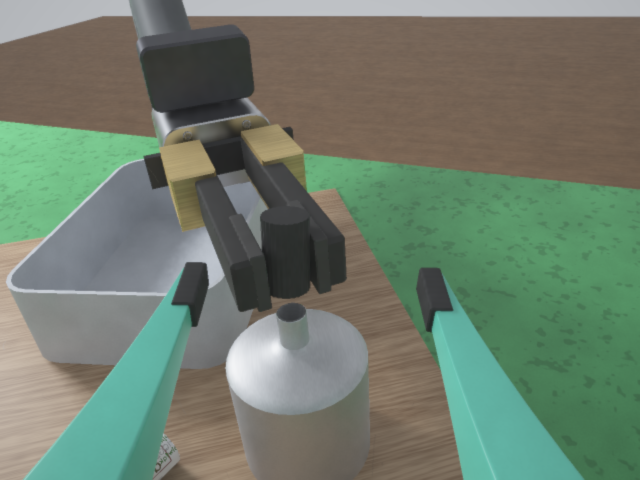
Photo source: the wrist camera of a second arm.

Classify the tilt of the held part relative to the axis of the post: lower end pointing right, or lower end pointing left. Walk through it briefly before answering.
Lower end at (287, 286)
30 mm back along its center line: (285, 218)
If it were straight, that would be at (279, 223)
The difference has a component of 6.7 px right
At about 2.67 px/mm, that's 6.7 / 2.67 = 2.5 mm
Its rear end leans asin(2.5 / 30) = 5° that way, so its lower end points left
Answer: Left
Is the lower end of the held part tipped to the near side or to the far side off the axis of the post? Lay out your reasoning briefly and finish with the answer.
If it were straight, the held part would be seen about 52° from end-on
It's seen about 60° from end-on
Its rear end leans 60 - 52 = 8° to the far side, so its lower end points to the near side
Answer: Near side
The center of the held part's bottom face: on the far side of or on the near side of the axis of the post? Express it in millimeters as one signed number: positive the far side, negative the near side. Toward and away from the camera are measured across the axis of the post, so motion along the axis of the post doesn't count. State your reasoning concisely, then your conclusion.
Lower end at (287, 286), post at (291, 312)
Gap along the axis ≈ 11.0 mm
Pushed straight on, it lands at (289, 307)
Its miss has a component of 4.4 px to the far side
Scale that way ≈ 1.58 px/mm
Offset = 4.4 / 1.58 = 2.8 mm
Answer: 2.8
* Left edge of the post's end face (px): (276, 314)
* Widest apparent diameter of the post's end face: 30 px
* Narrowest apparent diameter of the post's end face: 20 px
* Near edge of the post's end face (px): (292, 322)
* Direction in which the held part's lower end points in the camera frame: [0.00, 0.91, 0.42]
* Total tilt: 9°
